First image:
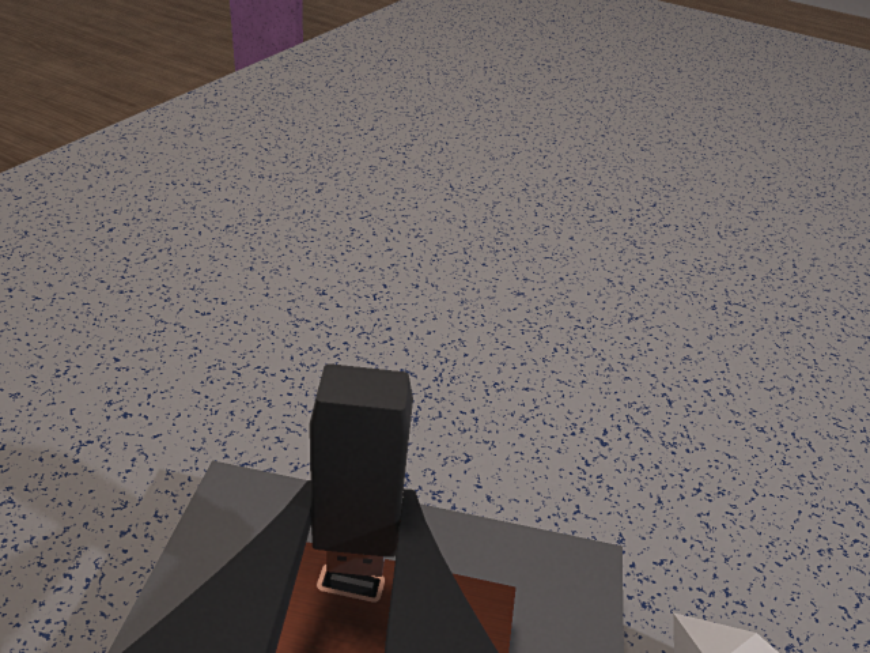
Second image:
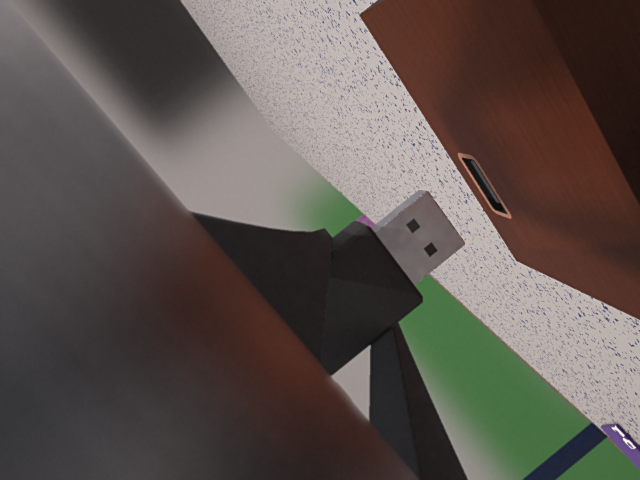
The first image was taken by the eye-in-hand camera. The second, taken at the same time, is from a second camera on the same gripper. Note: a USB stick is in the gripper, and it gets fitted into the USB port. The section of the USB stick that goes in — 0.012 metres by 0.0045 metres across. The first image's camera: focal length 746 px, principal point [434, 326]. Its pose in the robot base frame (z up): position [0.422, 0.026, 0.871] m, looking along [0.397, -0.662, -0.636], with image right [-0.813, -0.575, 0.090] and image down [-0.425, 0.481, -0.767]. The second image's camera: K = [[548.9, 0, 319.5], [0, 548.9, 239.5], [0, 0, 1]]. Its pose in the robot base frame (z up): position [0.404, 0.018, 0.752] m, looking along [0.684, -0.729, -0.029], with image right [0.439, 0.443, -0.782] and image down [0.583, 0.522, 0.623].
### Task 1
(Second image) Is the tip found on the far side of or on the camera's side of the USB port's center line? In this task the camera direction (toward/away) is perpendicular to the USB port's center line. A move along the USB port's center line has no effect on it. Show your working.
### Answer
The second image: tip at [442, 216], USB port at [484, 185]
The first image: tip at [355, 565], USB port at [351, 582]
Let g be the gap along the axis, d the offset away from the second image's camera, and s the offset downward in the second image
s ≈ -0.4 mm
In the second image it looks 8.7 mm out along the axis: 0.95 g + 0.31 d = 8.7
In the first image it looks 3.4 mm out along the axis: 0.52 g + 0.84 d - 0.16 s = 3.4
Solving: g = 9.9 mm, d = -2.1 mm
So: Camera's side

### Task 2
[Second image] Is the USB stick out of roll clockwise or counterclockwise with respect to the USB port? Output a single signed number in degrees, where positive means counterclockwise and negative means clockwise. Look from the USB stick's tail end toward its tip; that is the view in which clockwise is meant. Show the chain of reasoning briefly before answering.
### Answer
Across its tip, its midline runs from [423, 189] to [461, 242]
Matched to the USB port, that would run from [425, 189] to [459, 241]
So it's rolled about 7° counterclockwise
So: 7

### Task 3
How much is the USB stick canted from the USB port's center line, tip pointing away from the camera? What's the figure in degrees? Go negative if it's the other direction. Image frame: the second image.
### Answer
1

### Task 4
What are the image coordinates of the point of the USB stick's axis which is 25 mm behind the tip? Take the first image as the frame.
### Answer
[358, 493]

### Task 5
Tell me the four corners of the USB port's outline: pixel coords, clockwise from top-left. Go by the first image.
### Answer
[327, 566], [381, 578], [375, 598], [320, 586]

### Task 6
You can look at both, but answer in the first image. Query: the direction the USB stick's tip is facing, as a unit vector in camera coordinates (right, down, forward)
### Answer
[-0.09, 0.76, 0.64]

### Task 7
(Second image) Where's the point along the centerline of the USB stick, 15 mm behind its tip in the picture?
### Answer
[376, 269]

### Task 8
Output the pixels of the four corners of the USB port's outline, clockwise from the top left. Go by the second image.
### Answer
[460, 156], [474, 159], [508, 214], [494, 209]

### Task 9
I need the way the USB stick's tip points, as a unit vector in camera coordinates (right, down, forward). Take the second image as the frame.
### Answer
[0.78, -0.62, 0.04]

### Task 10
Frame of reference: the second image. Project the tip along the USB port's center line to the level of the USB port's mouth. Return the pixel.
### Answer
[486, 181]

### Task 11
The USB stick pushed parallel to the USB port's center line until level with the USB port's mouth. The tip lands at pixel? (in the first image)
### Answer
[354, 590]
